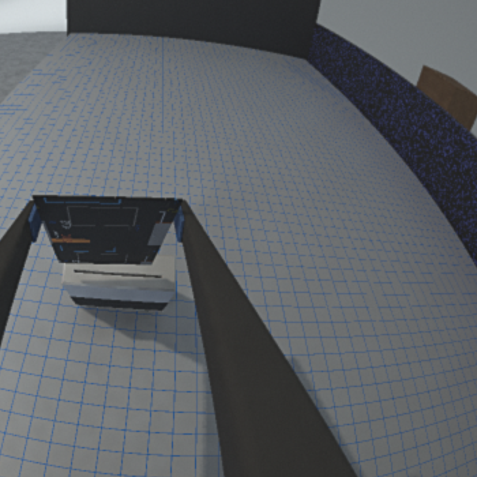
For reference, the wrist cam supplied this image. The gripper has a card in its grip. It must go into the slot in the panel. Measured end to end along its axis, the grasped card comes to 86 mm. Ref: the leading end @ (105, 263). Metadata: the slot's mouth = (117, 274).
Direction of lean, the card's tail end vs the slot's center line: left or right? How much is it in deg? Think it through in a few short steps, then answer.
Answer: Leading end at (105, 263)
50 mm back along its center line: (106, 233)
If it were straight, that would be at (100, 233)
The difference has a component of 6.0 px right
At about 2.24 px/mm, that's 6.0 / 2.24 = 2.7 mm
Its tail end leans asin(2.7 / 50) = 3° that way, so its leading end points left
So: Right, 3°

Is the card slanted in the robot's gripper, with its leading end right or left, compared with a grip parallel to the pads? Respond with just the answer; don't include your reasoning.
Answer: Left

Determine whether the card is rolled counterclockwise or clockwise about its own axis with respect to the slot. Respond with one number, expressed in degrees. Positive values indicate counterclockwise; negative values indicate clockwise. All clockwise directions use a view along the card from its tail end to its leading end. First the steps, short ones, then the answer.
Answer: Across its leading end, its midline runs from (61, 262) to (149, 264)
Matched to the slot, that would run from (61, 259) to (149, 267)
So it's rolled about 4° counterclockwise
So: 4

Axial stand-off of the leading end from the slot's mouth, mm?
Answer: Hard to tell when looking along the axis: roughly 7 to 30 mm. A side view would settle it.
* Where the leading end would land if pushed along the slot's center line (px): (106, 270)
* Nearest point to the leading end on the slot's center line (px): (117, 267)
